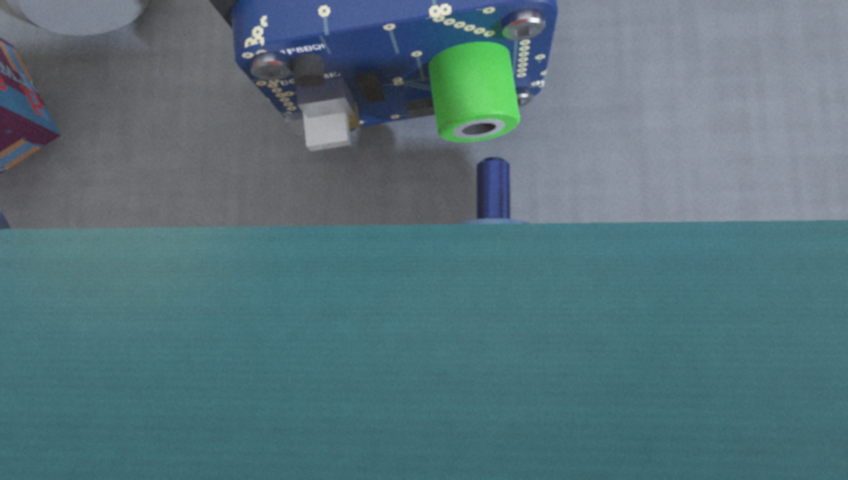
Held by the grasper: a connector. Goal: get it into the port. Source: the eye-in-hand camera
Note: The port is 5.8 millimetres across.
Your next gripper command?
Swing the connector's tail end 8° right, pivoting on its tip. Move the connector 2 mm left. Then slide it straight in.
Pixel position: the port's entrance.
(478, 128)
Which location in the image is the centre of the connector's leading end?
(493, 160)
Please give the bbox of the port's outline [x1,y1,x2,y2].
[461, 122, 496, 134]
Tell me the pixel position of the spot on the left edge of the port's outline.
(461, 131)
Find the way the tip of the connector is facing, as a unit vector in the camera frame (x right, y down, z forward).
[0.01, -0.98, 0.18]
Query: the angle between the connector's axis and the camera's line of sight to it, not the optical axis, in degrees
73°
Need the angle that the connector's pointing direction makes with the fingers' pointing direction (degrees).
58°
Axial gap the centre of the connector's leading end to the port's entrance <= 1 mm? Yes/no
No
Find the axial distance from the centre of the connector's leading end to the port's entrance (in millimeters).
6 mm
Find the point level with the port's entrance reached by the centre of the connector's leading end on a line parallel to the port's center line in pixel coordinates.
(488, 127)
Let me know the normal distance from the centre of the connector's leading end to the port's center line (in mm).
2 mm
